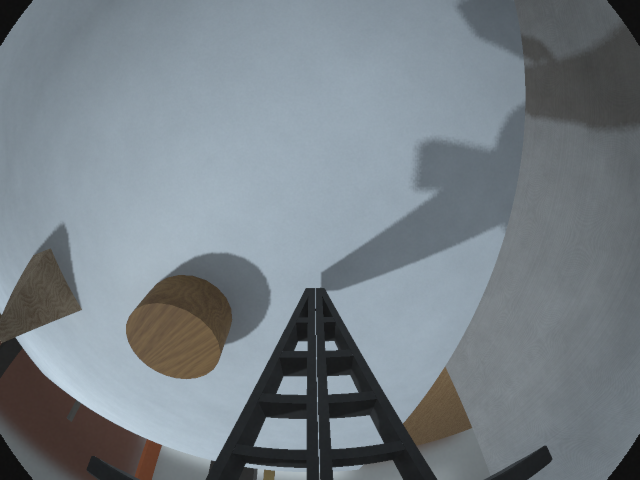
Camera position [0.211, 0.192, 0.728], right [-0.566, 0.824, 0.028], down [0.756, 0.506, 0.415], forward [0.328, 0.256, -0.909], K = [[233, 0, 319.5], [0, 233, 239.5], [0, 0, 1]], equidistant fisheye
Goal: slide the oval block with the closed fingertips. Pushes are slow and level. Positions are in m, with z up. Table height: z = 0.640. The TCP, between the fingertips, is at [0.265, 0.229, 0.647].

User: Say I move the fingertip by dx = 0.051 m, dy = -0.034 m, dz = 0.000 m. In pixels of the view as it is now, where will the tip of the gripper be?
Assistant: [209, 326]

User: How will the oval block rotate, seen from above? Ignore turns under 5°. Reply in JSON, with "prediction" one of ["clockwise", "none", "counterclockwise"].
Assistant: {"prediction": "none"}
